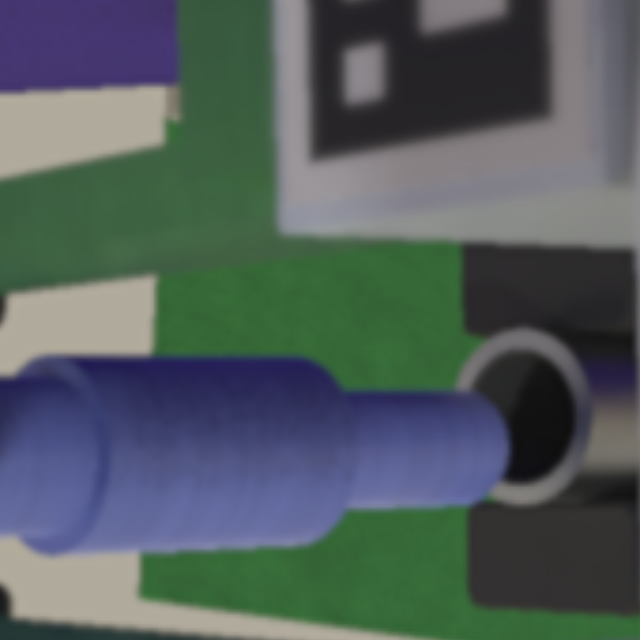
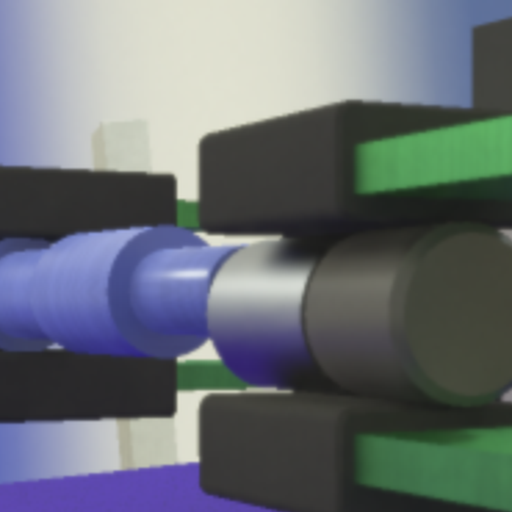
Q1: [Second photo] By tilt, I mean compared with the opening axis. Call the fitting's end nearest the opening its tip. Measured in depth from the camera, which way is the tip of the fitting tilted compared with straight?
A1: Away from the camera

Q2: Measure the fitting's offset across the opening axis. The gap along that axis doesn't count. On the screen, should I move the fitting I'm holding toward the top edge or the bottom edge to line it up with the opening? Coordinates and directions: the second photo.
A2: bottom

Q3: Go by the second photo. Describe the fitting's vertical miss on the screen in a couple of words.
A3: Too far up
